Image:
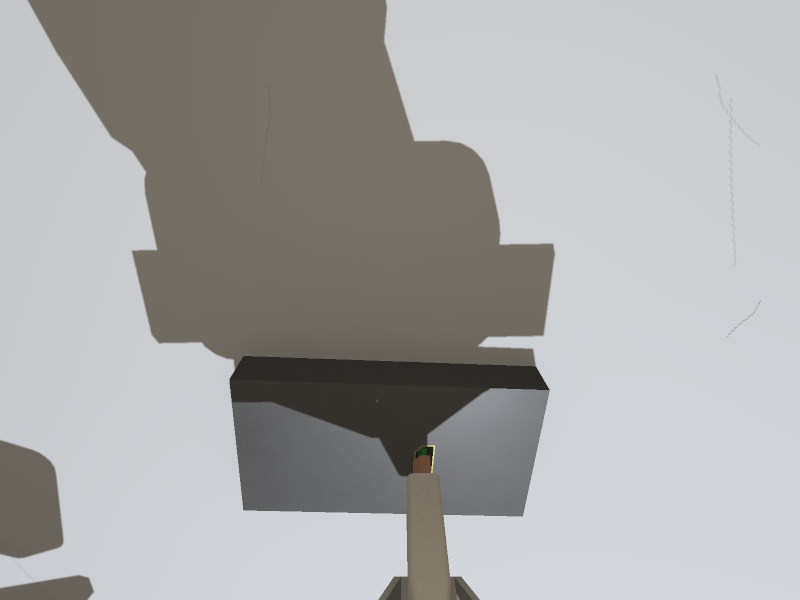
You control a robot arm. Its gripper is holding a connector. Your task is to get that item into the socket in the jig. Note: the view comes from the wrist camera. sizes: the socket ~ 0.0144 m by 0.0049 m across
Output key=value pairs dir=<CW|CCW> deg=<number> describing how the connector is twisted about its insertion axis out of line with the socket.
dir=CCW deg=3
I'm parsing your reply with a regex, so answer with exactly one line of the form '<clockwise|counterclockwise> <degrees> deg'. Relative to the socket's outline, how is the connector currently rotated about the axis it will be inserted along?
counterclockwise 3 deg
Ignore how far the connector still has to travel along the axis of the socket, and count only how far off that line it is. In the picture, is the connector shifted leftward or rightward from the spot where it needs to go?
It's shifted leftward.
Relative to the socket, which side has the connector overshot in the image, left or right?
Left
